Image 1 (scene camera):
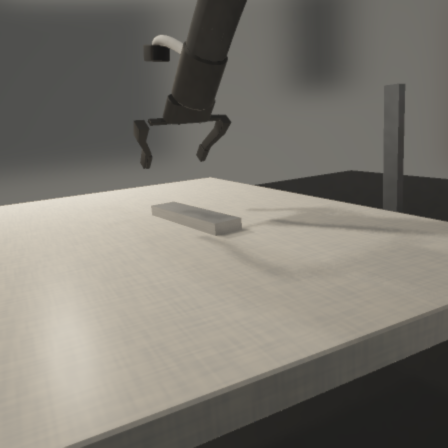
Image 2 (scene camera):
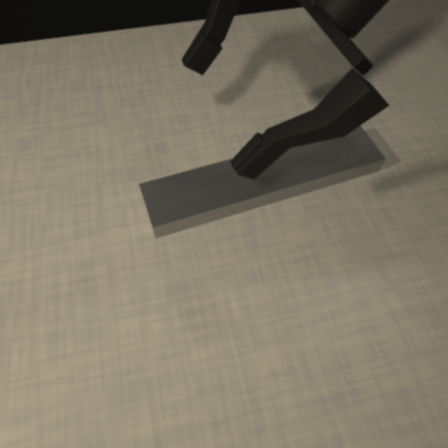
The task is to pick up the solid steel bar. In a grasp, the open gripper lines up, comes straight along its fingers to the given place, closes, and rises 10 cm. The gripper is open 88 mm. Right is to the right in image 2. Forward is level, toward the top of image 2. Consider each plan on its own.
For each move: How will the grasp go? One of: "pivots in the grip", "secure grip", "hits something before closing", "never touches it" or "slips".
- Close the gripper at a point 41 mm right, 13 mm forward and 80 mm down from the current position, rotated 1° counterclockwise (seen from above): secure grip
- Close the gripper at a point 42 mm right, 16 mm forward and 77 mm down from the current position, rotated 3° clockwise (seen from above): secure grip
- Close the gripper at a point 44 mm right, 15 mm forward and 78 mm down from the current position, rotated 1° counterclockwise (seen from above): secure grip
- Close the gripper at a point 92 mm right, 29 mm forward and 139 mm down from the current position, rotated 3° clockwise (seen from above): hits something before closing
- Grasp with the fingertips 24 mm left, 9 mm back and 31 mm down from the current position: never touches it
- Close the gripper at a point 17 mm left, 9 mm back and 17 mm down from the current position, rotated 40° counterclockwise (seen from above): never touches it
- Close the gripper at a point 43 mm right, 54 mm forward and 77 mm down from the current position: hits something before closing
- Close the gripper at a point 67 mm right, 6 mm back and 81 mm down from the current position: hits something before closing
